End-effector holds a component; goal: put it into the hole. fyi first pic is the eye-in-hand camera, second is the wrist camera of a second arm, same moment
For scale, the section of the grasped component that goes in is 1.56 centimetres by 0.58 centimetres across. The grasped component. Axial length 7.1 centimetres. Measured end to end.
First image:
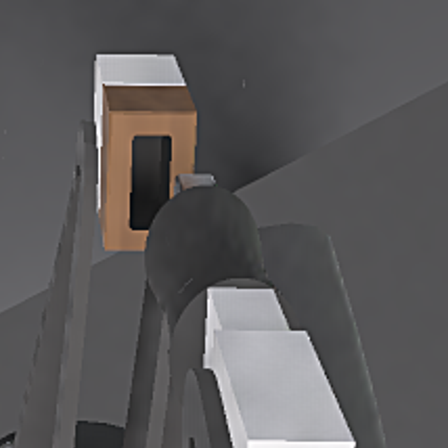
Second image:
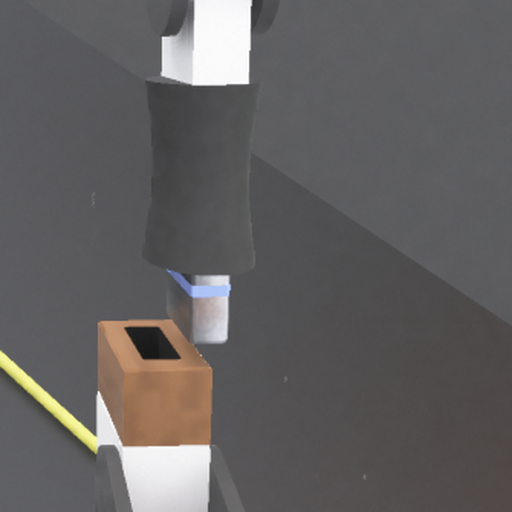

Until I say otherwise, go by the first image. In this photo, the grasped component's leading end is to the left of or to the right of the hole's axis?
right
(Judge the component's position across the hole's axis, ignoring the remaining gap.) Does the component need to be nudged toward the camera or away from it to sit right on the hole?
Toward it
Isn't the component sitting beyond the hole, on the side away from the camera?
Yes
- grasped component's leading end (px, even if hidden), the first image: (190,220)
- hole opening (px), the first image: (150,183)
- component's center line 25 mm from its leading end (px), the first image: (218,302)
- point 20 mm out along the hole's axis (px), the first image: (167,242)
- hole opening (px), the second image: (151,342)
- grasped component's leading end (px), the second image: (195,327)
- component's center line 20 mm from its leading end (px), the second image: (198,201)
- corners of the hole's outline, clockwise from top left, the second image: (123,326), (158,326), (182,359), (143,360)
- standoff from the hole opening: 4 mm
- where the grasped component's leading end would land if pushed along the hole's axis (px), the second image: (194,350)
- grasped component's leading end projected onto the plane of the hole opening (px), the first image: (187,209)
